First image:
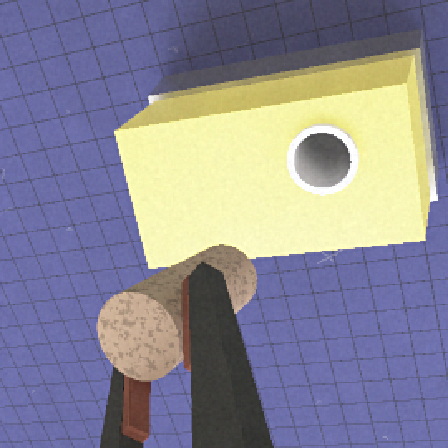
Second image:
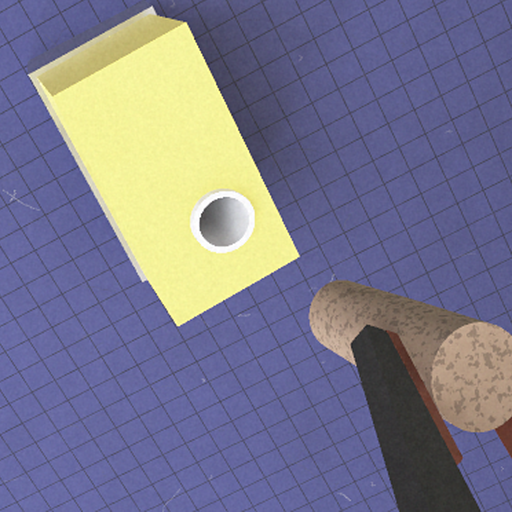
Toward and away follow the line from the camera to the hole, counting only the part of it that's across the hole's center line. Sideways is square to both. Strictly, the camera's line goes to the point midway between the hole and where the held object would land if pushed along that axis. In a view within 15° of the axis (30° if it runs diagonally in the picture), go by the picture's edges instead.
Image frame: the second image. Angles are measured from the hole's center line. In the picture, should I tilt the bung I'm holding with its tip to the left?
No
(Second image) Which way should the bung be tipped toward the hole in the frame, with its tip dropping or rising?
rising
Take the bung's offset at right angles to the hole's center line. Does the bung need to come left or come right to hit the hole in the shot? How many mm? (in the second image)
Right, 5.2 mm
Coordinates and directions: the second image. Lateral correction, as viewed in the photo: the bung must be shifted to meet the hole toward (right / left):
Right
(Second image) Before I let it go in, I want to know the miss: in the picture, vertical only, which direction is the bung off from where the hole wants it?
Up
